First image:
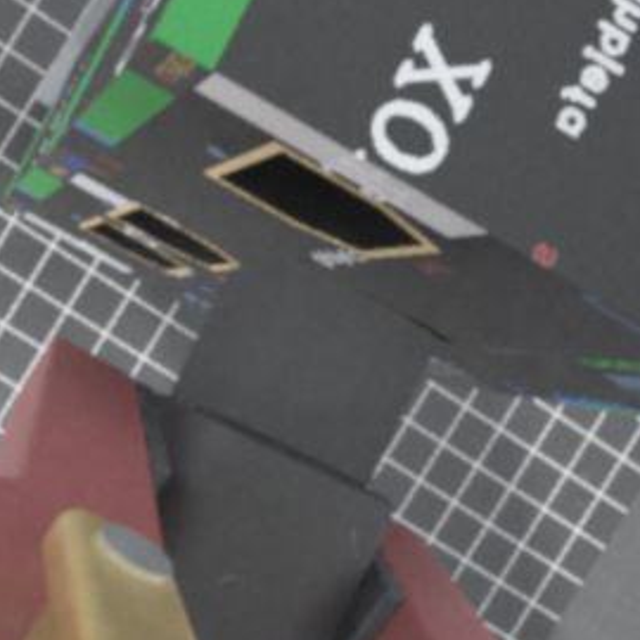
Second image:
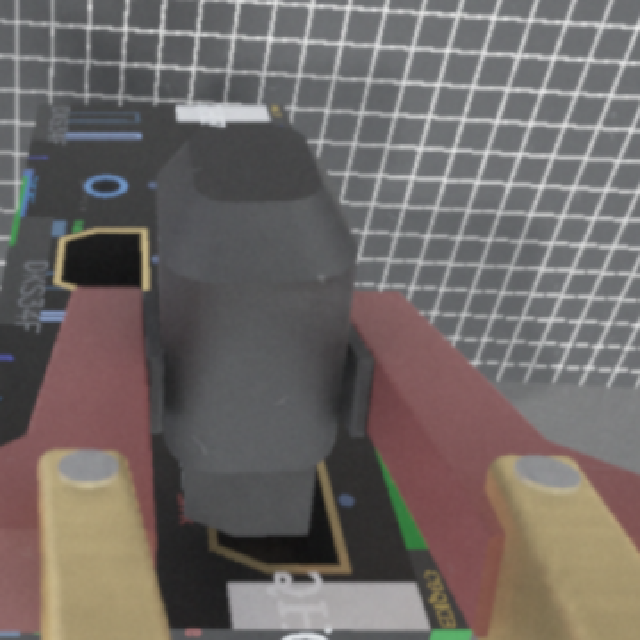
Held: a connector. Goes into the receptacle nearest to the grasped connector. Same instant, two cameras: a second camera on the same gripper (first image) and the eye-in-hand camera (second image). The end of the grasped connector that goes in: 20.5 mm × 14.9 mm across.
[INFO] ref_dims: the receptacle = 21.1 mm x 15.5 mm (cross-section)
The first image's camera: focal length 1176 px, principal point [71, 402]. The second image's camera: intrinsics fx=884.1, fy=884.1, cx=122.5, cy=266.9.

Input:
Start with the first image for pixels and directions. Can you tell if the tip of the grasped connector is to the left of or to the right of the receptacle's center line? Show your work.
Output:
Leading end at [334, 299], receptacle at [319, 207]
Gap along the axis ≈ 6.7 mm
Pushed straight in, it lands at [370, 232]
Its miss has a component of 56.6 px to the right
Scale that way ≈ 11.3 px/mm
Offset = 56.6 / 11.3 = 5.0 mm
=> right
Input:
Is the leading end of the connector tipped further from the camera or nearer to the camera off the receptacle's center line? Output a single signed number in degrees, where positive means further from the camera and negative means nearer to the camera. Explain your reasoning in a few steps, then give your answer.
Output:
If it were straight, the connector would be seen about 81° from end-on
It's seen about 81° from end-on
Its back end leans 81 - 81 = 0°
=> 0
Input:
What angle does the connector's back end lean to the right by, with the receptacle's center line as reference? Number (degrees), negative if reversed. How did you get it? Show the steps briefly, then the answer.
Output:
Leading end at [334, 299]
30 mm back along its center line: [189, 600]
If it were straight, that would be at [177, 594]
The difference has a component of 13.6 px to the right
At about 11.27 px/mm, that's 13.6 / 11.27 = 1.2 mm
Its back end leans asin(1.2 / 30) = 2° that way, so its leading end points to the left
=> 2
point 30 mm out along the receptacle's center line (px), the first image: [162, 502]
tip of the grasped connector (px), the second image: [238, 474]
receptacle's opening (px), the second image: [269, 501]
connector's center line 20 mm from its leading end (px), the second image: [243, 358]
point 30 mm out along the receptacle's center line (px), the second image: [292, 330]
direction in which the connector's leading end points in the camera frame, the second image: [0.04, 0.83, 0.56]
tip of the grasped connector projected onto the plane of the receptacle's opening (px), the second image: [235, 508]
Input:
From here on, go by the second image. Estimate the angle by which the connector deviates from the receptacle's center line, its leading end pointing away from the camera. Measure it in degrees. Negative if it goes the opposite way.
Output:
1
